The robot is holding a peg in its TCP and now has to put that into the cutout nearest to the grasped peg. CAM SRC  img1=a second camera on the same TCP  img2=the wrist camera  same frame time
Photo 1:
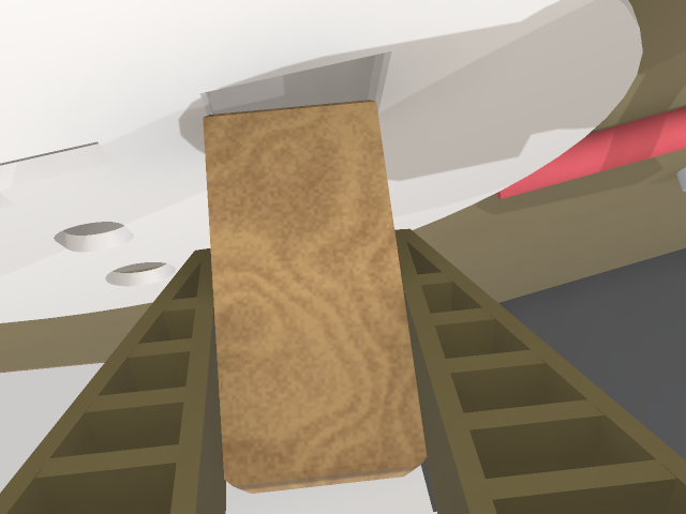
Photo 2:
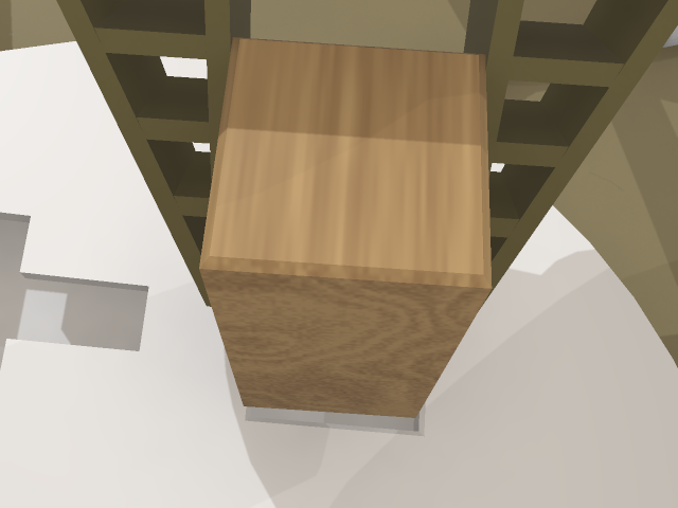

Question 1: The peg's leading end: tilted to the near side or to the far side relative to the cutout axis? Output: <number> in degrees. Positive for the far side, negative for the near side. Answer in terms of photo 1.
+9
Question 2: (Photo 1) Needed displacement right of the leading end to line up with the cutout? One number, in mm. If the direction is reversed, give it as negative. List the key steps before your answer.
Leading end at (293, 144), cutout at (298, 109)
Gap along the axis ≈ 7.6 mm
Pushed straight in, it lands at (285, 113)
Its miss has a component of 13.4 px left
Scale that way ≈ 4.48 px/mm
Offset = 13.4 / 4.48 = 3.0 mm
Final answer: +3.0
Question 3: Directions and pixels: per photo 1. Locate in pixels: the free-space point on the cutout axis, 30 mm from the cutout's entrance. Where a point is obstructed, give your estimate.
(331, 237)
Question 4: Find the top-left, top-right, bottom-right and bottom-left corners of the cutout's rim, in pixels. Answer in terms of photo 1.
(205, 94), (386, 54), (372, 122), (226, 155)
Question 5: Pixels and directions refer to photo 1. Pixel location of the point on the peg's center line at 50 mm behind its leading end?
(315, 366)
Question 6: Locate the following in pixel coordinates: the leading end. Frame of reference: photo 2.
(334, 332)
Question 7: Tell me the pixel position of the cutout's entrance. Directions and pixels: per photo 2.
(342, 338)
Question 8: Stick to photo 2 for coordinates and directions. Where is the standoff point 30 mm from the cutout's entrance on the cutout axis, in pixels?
(370, 311)
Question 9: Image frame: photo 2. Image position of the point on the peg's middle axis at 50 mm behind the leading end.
(345, 226)
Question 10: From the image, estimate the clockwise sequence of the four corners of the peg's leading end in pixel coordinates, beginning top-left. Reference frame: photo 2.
(265, 257), (412, 267), (409, 413), (250, 402)
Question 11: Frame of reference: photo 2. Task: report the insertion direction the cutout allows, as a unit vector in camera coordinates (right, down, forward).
[-0.16, 0.27, 0.95]
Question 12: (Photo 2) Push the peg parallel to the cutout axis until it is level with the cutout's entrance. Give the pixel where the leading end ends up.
(329, 338)
